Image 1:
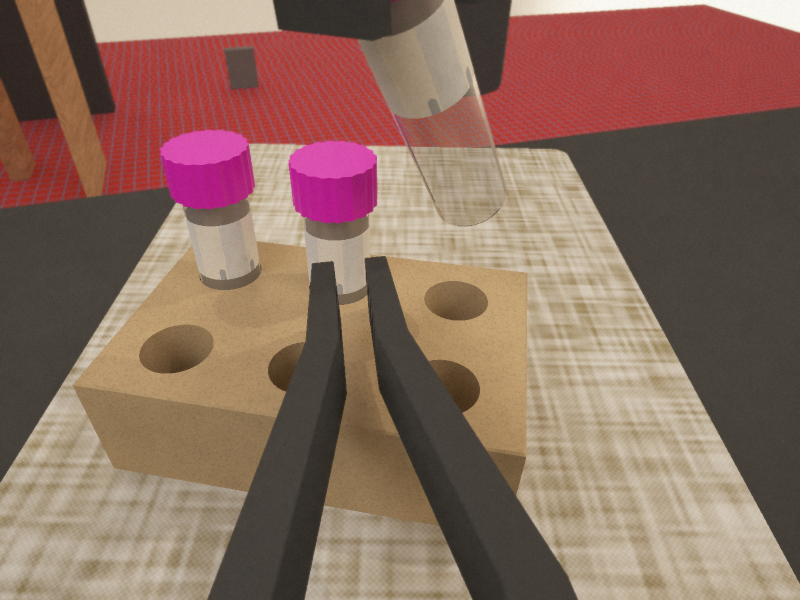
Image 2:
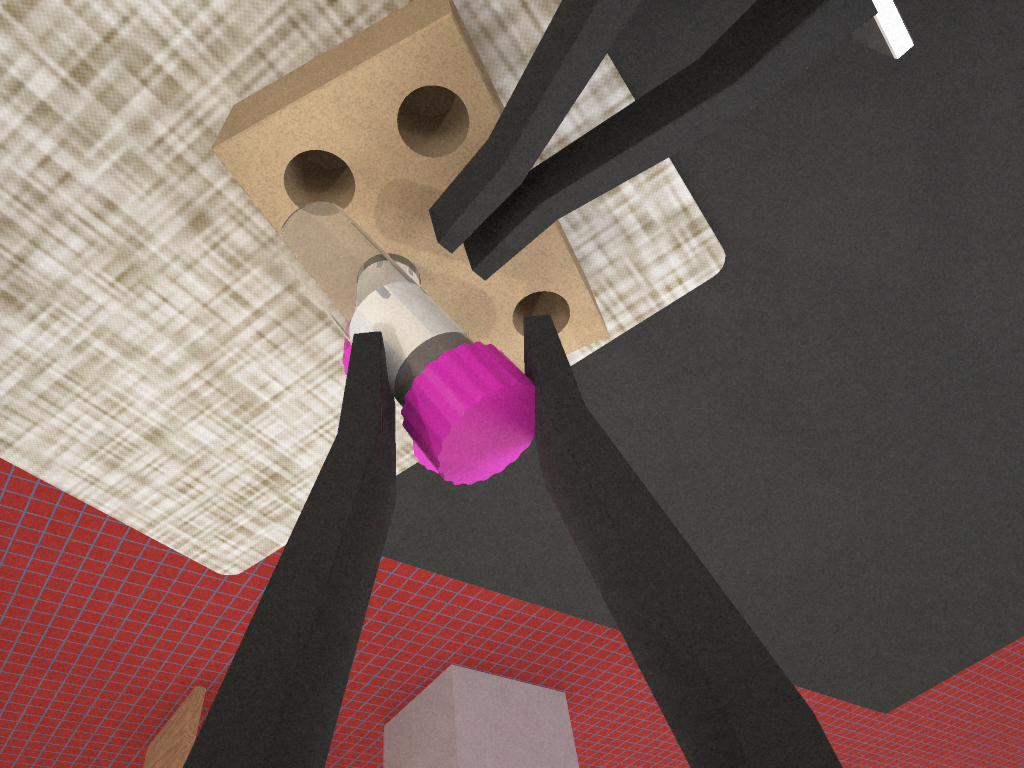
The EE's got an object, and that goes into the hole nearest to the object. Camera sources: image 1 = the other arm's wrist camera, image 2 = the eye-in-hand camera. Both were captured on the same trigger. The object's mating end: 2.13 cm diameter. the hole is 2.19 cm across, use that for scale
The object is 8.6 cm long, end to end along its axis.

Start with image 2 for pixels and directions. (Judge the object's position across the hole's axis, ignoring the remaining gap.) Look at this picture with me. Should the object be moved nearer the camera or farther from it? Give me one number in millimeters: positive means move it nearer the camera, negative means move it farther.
-3.3 mm
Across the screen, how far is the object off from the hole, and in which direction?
1.3 mm to the right
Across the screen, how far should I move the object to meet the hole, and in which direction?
1.3 mm to the left
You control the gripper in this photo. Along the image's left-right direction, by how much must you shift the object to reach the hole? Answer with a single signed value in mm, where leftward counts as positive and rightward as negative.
+1.3 mm
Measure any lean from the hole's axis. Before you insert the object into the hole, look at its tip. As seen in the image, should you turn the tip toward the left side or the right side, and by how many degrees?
The right side, 28.6 degrees
